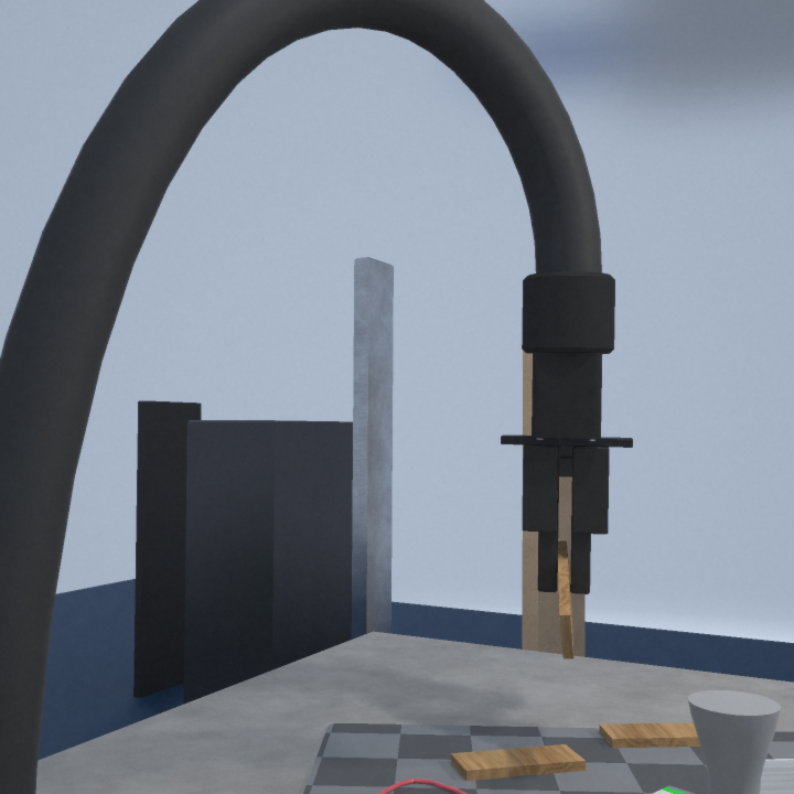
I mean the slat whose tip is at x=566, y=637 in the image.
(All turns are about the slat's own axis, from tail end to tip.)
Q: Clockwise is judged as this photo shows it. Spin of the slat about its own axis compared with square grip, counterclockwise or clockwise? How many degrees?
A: counterclockwise, 5°
